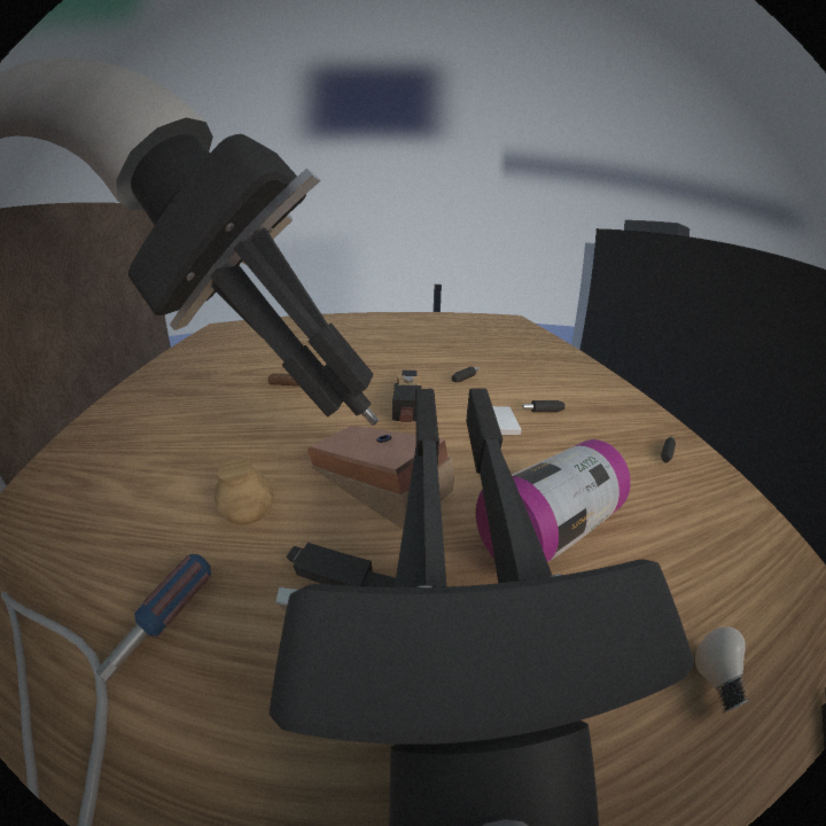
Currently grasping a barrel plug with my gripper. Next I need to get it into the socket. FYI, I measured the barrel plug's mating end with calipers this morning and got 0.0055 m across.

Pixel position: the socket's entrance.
(383, 437)

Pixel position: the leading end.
(375, 423)

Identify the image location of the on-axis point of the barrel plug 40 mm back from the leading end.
(330, 370)

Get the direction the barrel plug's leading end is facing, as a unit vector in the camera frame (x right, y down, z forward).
[0.60, 0.73, 0.32]

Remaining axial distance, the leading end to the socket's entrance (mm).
13.2 mm

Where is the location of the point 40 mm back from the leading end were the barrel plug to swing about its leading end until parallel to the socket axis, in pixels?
(359, 355)

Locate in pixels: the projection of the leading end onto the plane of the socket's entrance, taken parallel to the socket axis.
(380, 443)

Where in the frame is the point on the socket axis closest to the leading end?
(379, 417)

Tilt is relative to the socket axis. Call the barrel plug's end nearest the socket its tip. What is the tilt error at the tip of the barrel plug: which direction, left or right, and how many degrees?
Right, 26°

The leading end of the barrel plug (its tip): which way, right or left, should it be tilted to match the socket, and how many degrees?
Left, 26°

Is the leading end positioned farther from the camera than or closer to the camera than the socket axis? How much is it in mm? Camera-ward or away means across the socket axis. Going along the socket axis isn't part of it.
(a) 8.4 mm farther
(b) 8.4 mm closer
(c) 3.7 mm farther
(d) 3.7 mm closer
b
